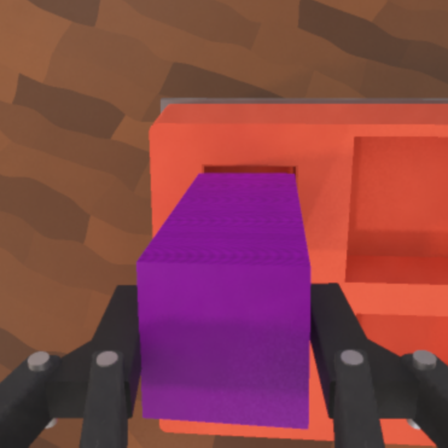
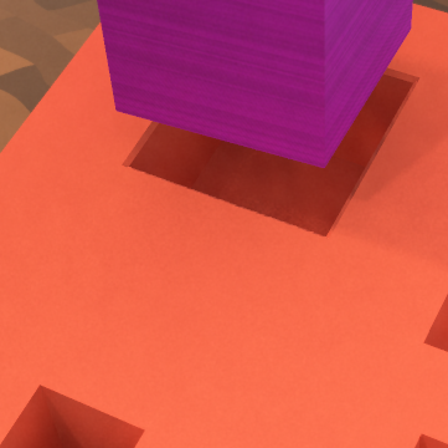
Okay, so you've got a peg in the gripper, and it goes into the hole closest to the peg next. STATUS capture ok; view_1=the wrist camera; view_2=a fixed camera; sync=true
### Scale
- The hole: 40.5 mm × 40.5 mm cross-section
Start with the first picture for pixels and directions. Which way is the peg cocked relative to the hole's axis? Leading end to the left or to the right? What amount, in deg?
3° right

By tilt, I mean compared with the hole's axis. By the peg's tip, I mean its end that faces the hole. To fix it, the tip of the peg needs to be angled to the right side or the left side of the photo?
It needs to be angled to the left side.

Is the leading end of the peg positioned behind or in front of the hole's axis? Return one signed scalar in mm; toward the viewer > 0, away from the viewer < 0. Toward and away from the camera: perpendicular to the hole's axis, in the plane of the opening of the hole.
1

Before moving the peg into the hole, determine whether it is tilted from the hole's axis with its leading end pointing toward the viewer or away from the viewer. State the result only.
Away

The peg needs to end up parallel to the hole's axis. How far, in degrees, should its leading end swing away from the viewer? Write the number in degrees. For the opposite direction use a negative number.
-6

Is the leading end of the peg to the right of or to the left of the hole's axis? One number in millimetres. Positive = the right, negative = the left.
-1

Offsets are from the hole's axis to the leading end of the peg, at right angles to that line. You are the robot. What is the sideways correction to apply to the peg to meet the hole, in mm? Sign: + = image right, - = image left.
+1 mm

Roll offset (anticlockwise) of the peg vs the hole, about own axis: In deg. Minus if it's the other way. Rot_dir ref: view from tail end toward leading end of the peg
1
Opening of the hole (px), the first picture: (249, 210)
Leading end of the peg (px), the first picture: (246, 219)
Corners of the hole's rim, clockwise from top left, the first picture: (203, 166), (296, 167), (293, 252), (204, 250)
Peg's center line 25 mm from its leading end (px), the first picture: (243, 237)
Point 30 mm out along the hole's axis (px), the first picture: (249, 236)
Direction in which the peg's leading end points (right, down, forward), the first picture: [0.14, -0.16, 0.98]
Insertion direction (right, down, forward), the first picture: [0.08, -0.26, 0.96]
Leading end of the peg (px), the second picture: (265, 69)
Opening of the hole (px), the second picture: (272, 121)
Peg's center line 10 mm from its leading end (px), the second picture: (263, 22)
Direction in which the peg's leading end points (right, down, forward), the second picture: [0.09, 0.62, 0.78]
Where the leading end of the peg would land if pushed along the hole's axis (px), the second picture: (267, 117)
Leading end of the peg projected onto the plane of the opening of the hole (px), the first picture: (246, 209)

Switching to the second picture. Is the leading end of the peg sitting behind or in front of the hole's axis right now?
Behind
